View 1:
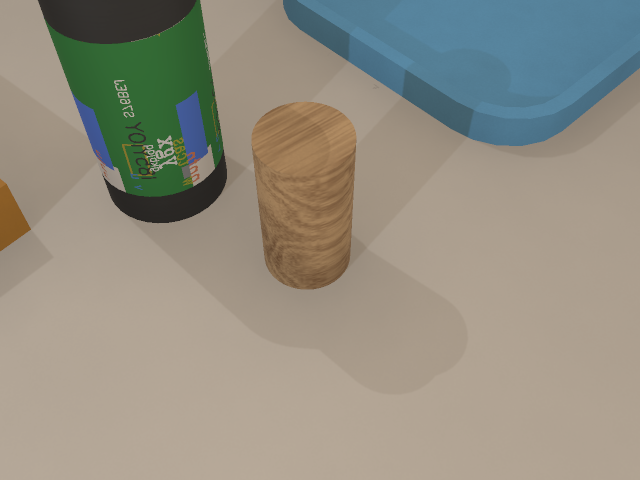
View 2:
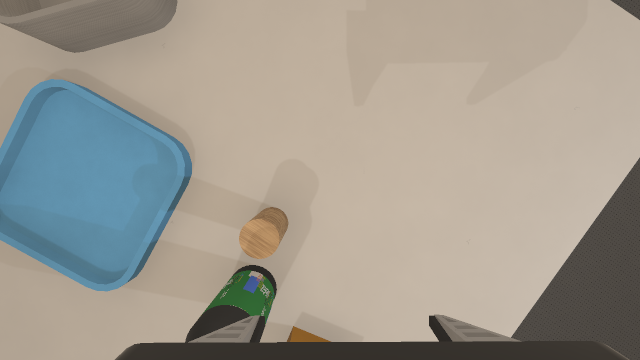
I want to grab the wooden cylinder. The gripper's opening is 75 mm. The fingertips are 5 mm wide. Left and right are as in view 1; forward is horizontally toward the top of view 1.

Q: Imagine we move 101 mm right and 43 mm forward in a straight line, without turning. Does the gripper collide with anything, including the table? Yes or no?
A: No
